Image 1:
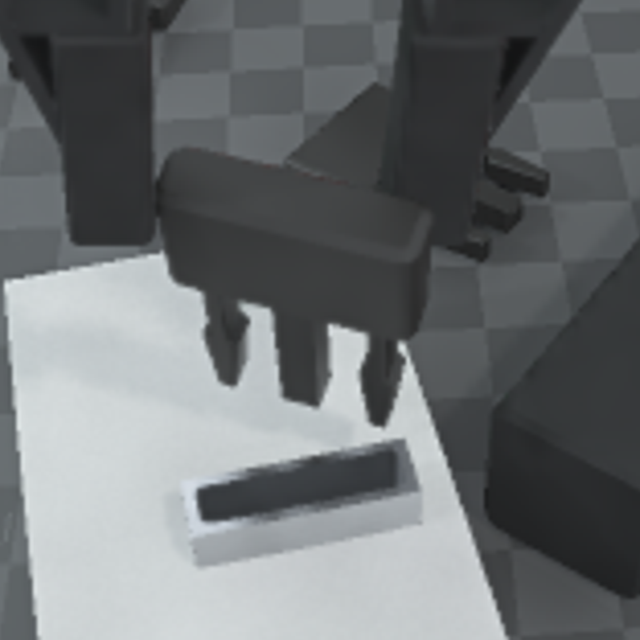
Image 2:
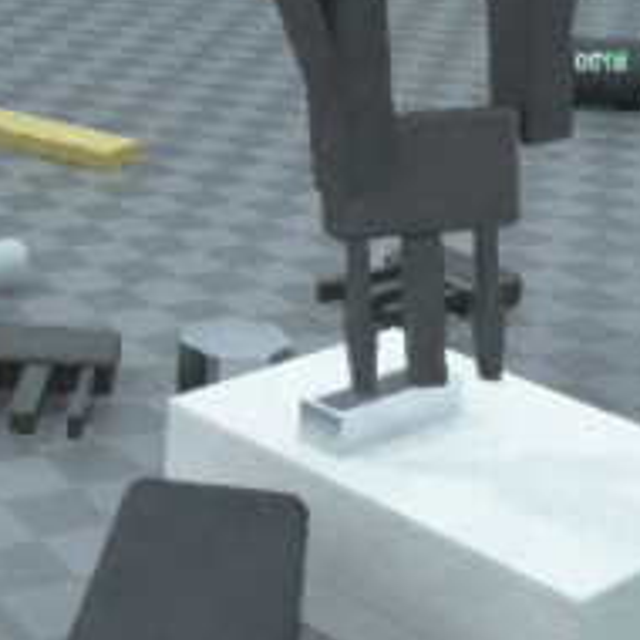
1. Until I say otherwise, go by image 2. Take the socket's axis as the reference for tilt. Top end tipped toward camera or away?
away
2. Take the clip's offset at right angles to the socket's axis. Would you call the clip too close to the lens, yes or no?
Yes
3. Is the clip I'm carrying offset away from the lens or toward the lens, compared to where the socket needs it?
It's offset toward the lens.
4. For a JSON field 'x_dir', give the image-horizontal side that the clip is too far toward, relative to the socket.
right
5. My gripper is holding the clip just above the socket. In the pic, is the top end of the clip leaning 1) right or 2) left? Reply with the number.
2
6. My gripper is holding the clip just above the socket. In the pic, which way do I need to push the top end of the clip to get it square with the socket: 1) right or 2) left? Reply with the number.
1
